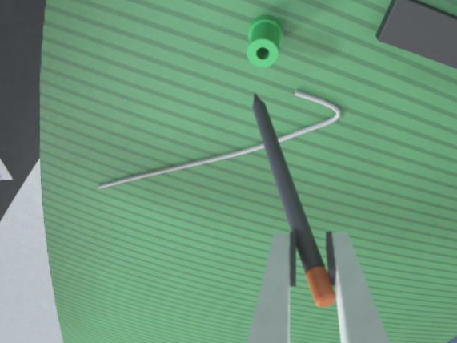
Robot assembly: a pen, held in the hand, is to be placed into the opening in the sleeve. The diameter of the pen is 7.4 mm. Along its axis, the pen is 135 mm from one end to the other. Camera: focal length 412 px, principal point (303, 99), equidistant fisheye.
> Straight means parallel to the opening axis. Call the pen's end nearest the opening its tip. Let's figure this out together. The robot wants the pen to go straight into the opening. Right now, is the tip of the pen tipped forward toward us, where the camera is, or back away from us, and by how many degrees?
Back away from us, 3.0 degrees.

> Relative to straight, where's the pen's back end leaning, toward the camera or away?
It's leaning toward the camera.

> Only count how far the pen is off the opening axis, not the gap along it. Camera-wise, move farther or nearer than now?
Nearer

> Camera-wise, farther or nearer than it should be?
Farther

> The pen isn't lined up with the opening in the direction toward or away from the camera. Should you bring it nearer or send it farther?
Nearer

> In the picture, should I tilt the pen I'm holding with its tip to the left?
No

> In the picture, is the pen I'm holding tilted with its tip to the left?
Yes

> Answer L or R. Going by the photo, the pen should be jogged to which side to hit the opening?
R
